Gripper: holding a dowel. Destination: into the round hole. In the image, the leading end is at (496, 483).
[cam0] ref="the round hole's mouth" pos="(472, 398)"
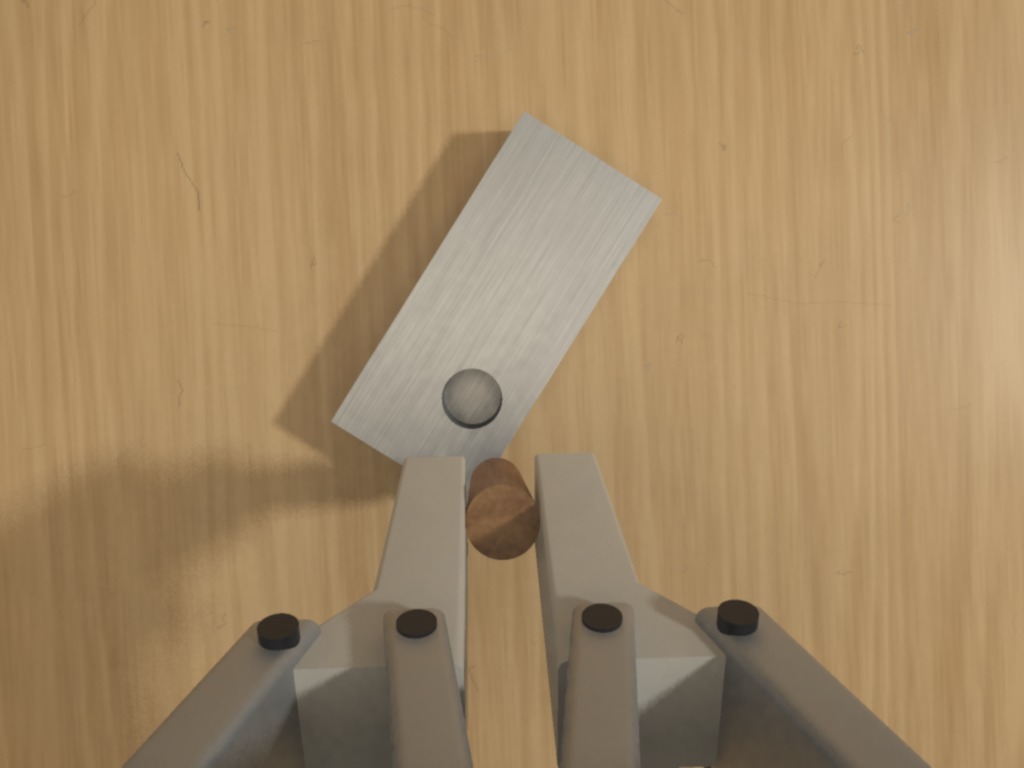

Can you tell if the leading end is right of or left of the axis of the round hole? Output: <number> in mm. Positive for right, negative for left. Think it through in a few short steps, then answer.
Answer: Leading end at (496, 483), round hole at (472, 398)
Gap along the axis ≈ 15.0 mm
Pushed straight in, it lands at (495, 474)
Its miss has a component of 23.2 px right
Scale that way ≈ 4.77 px/mm
Offset = 23.2 / 4.77 = 4.9 mm
So: 4.9

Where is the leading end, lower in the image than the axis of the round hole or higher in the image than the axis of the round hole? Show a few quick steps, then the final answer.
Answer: Leading end at (496, 483), round hole at (472, 398)
Gap along the axis ≈ 15.0 mm
Pushed straight in, it lands at (495, 474)
Its miss has a component of 76.2 px down in the image
Scale that way ≈ 4.75 px/mm
Offset = 76.2 / 4.75 = 16.0 mm
So: lower

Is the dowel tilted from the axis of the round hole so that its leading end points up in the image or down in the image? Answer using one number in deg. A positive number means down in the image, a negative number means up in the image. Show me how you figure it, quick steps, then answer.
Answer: Leading end at (496, 483)
50 mm back along its center line: (500, 512)
If it were straight, that would be at (501, 526)
The difference has a component of 14.1 px up in the image
At about 6.69 px/mm, that's 14.1 / 6.69 = 2.1 mm
Its back end leans asin(2.1 / 50) = 2° that way, so its leading end points down in the image
So: 2
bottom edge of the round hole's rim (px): (472, 429)
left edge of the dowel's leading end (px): (470, 484)
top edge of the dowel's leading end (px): (496, 457)
